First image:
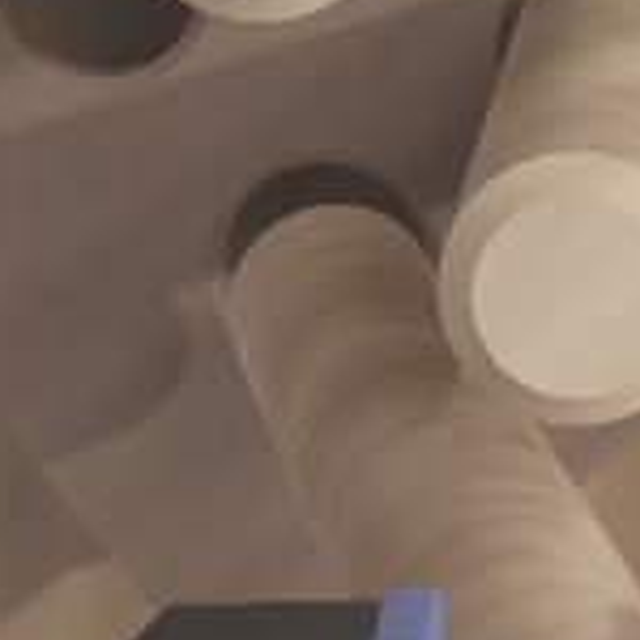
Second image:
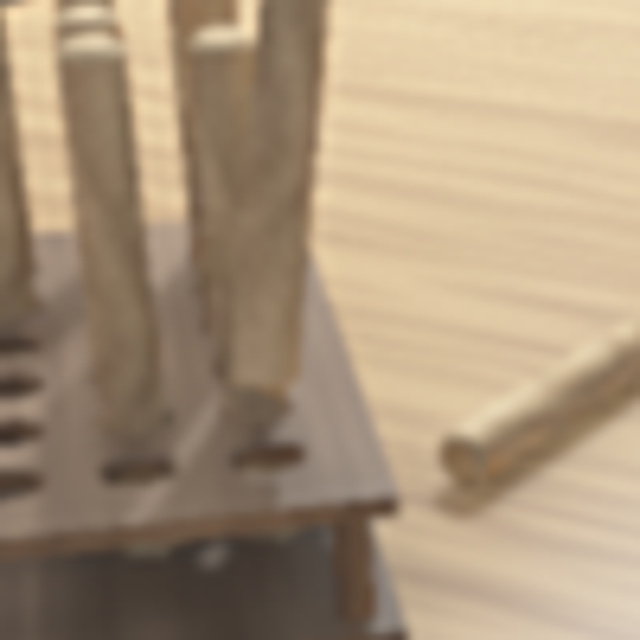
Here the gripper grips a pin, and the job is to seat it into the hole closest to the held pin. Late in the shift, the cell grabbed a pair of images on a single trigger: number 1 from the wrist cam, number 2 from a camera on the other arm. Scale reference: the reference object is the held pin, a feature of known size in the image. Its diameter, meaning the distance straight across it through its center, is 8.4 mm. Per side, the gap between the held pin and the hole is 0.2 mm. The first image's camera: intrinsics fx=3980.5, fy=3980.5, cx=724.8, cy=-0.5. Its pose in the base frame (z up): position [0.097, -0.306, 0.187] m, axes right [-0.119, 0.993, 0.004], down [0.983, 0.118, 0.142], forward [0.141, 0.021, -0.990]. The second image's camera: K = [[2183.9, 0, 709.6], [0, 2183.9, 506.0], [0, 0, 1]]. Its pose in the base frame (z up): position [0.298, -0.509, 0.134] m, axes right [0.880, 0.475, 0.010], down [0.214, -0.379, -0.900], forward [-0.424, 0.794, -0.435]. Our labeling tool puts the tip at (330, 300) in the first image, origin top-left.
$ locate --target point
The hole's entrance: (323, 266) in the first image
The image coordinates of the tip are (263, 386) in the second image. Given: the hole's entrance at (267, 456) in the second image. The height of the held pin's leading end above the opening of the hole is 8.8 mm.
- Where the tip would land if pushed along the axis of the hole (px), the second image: (269, 452)
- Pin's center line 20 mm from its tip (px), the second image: (276, 224)
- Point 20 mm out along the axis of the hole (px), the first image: (272, 378)
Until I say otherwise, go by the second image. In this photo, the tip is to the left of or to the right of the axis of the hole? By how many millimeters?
0 mm
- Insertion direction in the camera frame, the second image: [-0.01, 0.90, 0.44]
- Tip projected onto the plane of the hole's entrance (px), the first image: (349, 254)
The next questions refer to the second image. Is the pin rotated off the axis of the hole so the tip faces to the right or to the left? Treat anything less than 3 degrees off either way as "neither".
Left
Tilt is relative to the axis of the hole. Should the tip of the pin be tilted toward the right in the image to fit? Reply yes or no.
yes
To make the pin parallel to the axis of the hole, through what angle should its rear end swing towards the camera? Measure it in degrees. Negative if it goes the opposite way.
+9
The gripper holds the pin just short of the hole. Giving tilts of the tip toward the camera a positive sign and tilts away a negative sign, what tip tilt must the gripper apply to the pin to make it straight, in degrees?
-9°
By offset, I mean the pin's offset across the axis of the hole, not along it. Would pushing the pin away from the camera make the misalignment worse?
Yes
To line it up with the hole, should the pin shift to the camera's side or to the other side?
the camera's side
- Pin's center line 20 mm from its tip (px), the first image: (404, 442)
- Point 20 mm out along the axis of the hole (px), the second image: (254, 304)
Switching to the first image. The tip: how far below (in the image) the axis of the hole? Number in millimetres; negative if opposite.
-1
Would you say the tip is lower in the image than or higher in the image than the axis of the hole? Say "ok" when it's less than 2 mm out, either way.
ok
